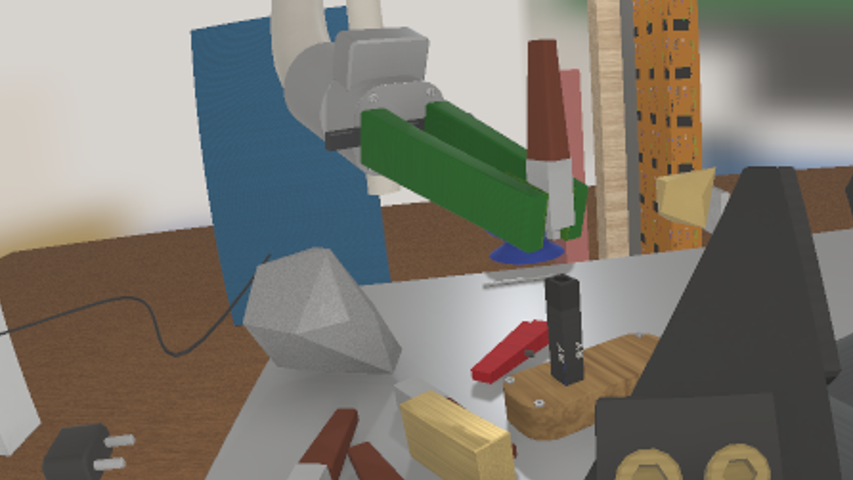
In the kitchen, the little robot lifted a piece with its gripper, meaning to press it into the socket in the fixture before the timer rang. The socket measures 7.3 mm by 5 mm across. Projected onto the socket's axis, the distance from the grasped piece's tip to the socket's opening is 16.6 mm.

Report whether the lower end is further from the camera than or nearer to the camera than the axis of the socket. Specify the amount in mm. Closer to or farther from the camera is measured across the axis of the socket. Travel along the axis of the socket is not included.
Can't tell exactly from this view: probably between 6.0 mm nearer and 4.0 mm further. A closer look or another angle would help.
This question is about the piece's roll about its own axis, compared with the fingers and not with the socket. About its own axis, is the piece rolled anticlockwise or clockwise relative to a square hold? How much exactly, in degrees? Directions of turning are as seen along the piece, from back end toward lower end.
Hard to tell from this view: somewhere between 38 degrees clockwise and 16 degrees anticlockwise. I'd look again from closer, or from another side.
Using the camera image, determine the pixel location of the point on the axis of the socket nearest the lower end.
(558, 238)
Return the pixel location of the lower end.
(553, 237)
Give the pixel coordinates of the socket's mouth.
(561, 278)
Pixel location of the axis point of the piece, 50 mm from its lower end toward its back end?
(545, 108)
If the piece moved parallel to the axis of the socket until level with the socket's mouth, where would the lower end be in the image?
(555, 278)
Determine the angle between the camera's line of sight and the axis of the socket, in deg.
71 degrees
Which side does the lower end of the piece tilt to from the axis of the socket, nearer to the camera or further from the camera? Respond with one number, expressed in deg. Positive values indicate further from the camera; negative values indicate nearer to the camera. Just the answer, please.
0
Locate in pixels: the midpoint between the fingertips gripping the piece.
(558, 218)
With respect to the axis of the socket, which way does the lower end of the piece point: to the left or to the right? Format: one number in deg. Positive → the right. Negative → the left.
0
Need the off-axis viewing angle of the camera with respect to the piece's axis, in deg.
75 degrees
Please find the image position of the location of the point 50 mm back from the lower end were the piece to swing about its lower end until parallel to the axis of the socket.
(545, 108)
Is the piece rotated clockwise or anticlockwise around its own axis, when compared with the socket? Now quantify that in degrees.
Unclear from this view: probably between 23 degrees clockwise and 31 degrees anticlockwise. I'd look again from closer, or from another side.
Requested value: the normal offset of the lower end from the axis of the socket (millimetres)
2.5 mm
